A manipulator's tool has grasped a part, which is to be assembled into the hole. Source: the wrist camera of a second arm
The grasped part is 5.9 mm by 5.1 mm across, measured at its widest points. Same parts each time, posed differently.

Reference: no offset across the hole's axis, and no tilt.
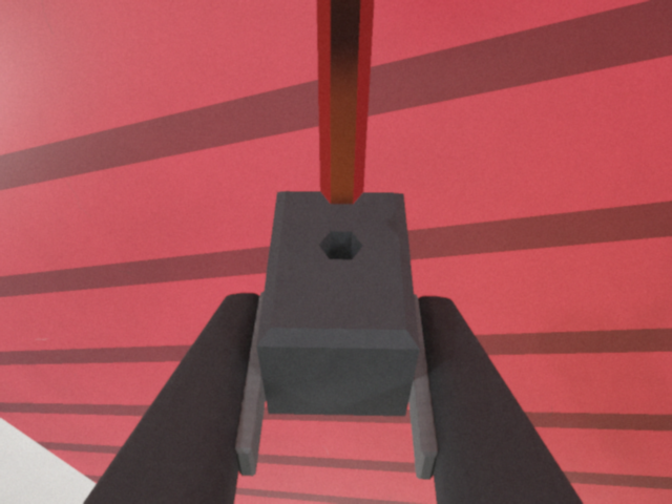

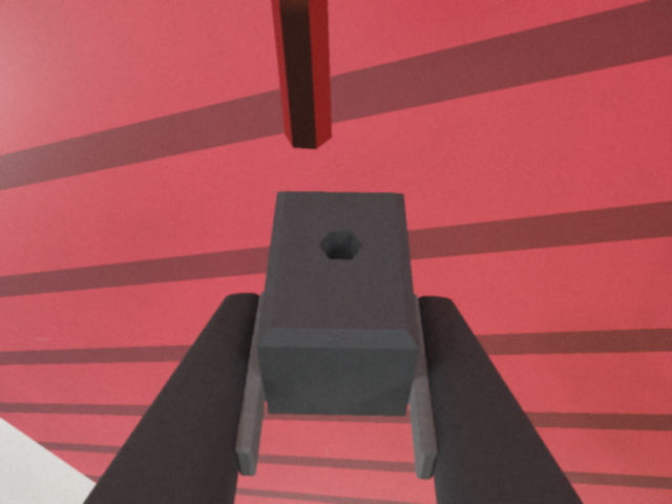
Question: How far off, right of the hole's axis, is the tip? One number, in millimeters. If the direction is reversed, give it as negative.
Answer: -4.2
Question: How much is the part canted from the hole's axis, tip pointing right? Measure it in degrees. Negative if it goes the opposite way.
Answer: +2
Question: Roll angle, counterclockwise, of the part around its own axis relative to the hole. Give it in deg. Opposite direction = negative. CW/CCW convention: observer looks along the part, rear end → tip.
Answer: -7
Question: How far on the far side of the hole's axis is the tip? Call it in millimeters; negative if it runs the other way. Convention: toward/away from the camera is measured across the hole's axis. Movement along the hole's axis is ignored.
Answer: -0.2
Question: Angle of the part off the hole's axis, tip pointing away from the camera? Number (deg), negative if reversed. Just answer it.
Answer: -1
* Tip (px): (308, 138)
